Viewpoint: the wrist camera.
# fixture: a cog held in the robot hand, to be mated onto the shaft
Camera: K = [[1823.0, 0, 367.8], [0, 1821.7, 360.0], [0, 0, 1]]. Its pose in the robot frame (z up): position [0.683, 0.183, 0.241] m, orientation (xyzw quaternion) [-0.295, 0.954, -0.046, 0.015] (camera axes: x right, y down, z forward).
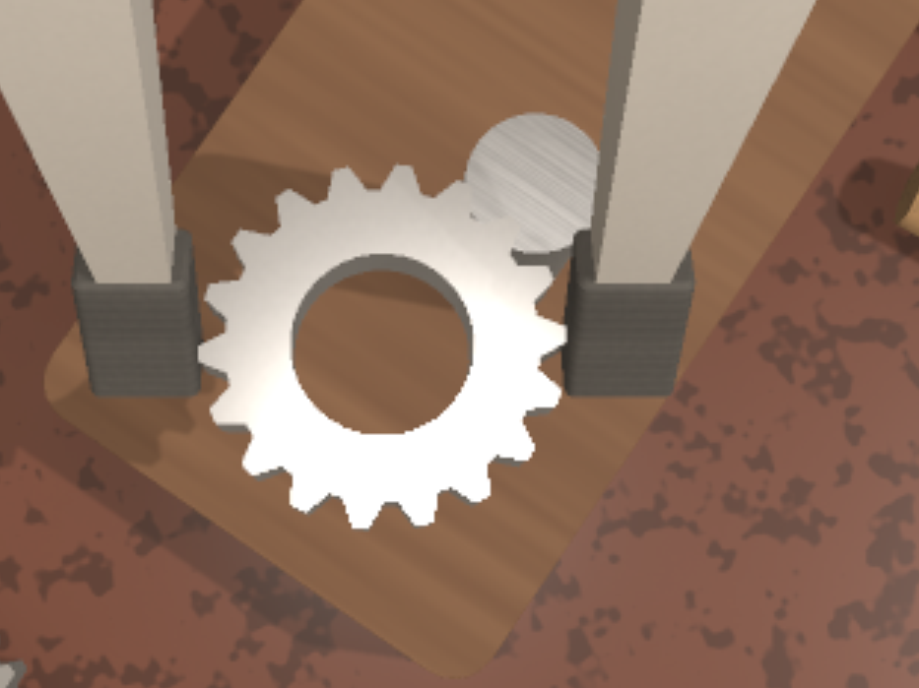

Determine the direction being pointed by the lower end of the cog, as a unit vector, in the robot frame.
[-0.02, 0.02, -1.00]

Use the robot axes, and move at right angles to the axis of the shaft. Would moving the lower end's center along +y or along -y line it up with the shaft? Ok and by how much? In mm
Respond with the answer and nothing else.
-y, 21.4 mm

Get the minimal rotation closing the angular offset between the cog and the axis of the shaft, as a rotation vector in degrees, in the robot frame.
[-1, -1, 0]

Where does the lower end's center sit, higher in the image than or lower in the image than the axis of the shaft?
lower

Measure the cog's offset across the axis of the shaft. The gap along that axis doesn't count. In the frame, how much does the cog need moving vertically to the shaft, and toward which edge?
16.2 mm, toward the top edge

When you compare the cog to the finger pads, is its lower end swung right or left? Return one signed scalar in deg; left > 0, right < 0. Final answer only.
0

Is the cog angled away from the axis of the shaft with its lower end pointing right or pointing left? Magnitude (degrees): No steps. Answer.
0°

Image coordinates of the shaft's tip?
[535, 183]

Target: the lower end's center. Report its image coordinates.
[381, 356]

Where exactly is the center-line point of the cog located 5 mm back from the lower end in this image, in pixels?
[382, 349]

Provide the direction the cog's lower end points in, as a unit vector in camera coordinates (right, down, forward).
[0.00, 0.12, 0.99]

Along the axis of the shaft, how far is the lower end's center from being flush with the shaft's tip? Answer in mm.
Hard to tell when looking along the axis: probably 0 to 9 mm. A side view would help.

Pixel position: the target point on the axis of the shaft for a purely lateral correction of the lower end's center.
[536, 181]

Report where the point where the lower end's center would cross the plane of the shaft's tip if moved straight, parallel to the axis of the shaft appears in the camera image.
[381, 357]
